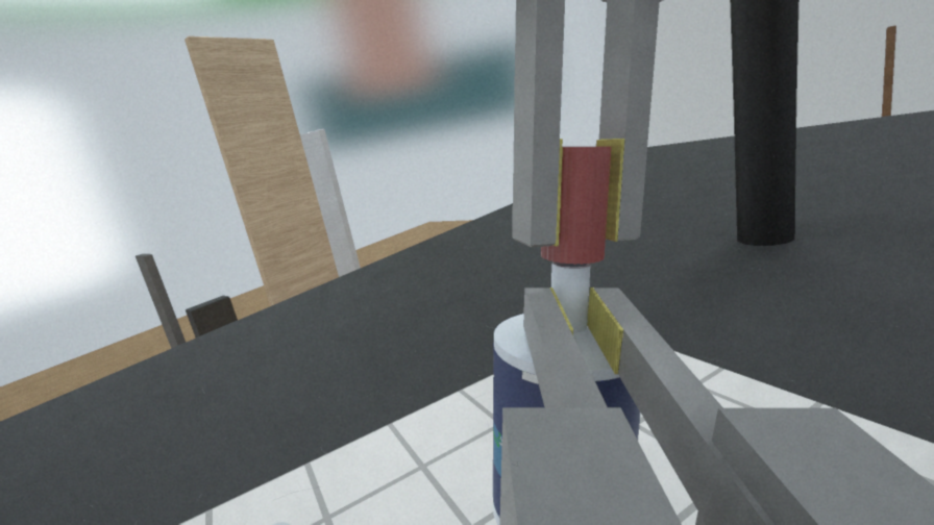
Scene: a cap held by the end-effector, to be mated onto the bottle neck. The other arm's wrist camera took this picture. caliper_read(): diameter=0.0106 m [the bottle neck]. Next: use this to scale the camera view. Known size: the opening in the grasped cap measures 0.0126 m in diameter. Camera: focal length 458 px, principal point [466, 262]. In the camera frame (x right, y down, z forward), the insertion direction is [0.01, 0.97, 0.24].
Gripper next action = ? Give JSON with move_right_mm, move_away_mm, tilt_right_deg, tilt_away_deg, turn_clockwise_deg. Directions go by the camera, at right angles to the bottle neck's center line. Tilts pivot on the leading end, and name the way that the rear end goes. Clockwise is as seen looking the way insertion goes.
{"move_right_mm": -0.2, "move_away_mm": -0.1, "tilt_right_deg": 0, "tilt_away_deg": 0, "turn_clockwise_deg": 0}
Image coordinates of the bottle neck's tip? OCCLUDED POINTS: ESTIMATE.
[571, 263]
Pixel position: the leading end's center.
[572, 256]
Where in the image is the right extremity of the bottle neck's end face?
[590, 264]
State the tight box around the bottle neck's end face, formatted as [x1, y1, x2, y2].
[552, 258, 590, 267]
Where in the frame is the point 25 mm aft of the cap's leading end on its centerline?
[576, 165]
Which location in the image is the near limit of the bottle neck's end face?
[570, 267]
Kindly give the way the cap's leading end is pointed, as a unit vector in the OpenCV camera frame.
[0.01, 0.97, 0.24]
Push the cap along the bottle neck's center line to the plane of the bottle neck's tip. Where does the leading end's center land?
[571, 263]
